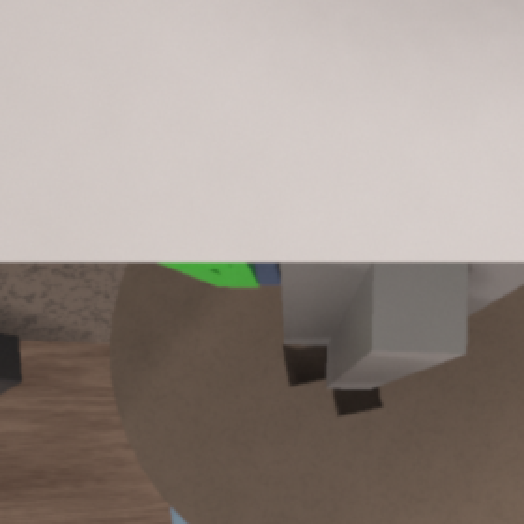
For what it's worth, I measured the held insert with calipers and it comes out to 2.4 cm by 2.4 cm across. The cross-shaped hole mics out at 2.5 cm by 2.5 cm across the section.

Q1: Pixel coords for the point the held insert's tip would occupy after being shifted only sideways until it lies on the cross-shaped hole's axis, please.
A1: [343, 333]

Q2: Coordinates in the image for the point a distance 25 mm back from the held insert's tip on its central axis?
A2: [358, 311]

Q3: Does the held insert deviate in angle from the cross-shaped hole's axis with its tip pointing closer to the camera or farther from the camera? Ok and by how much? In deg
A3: 16° farther

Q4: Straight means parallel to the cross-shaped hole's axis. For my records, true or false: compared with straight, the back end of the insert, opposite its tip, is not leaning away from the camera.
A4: True

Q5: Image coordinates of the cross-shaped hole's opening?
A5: [348, 352]

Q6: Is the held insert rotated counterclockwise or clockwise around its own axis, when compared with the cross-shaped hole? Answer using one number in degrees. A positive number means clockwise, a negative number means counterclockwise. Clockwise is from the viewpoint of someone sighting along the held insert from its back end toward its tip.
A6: +13

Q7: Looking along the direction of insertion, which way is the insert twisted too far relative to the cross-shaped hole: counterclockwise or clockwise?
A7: clockwise

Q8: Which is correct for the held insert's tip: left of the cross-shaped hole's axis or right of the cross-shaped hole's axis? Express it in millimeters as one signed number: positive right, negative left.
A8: +1

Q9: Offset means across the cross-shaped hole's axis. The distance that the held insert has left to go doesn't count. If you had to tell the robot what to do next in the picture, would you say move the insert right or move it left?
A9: I'd say move it left.

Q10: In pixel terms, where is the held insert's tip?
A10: [349, 325]

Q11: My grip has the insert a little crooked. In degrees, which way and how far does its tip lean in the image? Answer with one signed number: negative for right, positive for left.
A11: 4°

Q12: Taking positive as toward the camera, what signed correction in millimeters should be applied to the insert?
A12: +1 mm

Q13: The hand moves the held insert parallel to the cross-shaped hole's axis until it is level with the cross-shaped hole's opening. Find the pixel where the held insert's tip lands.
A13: [353, 344]

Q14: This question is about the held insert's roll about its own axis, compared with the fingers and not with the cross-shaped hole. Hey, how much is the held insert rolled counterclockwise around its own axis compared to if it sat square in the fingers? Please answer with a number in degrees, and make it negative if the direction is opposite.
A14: -1
